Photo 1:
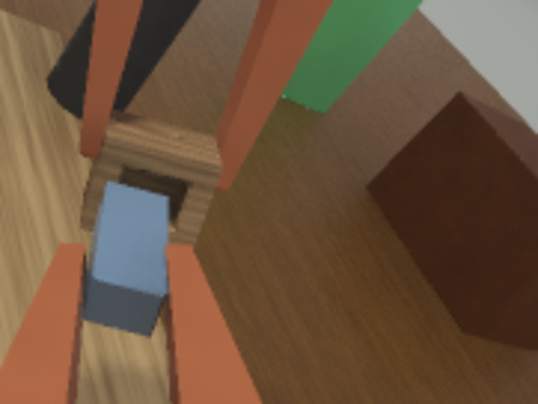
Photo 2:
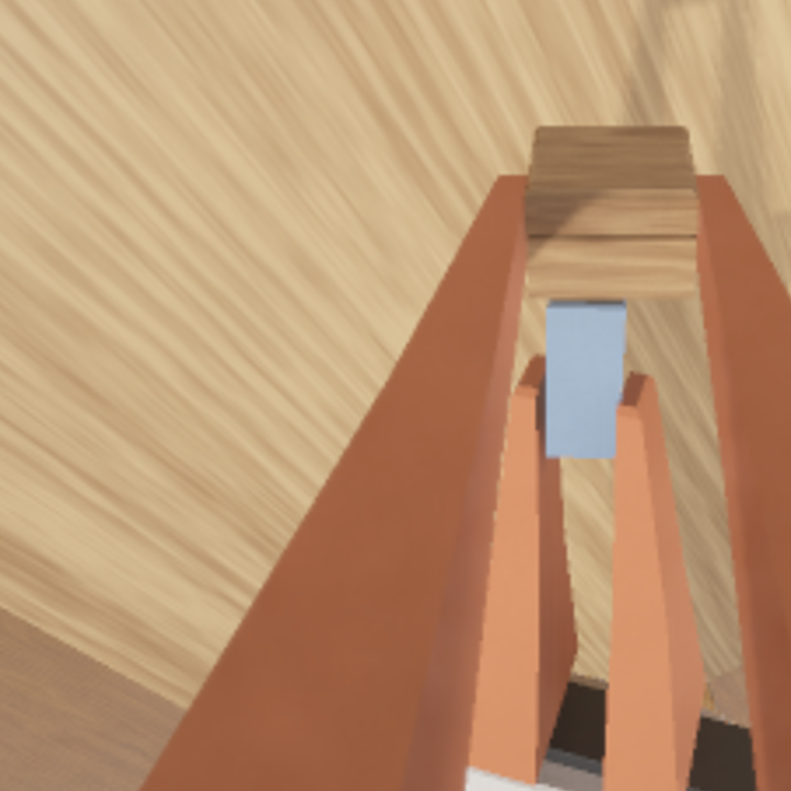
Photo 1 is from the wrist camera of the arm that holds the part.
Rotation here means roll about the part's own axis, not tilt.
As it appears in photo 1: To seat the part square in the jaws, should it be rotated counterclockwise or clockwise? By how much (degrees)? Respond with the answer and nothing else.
counterclockwise, 15 degrees
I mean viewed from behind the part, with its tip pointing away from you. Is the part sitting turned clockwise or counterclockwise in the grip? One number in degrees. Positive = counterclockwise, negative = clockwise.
-15
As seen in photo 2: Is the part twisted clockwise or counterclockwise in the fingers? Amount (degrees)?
counterclockwise, 15 degrees
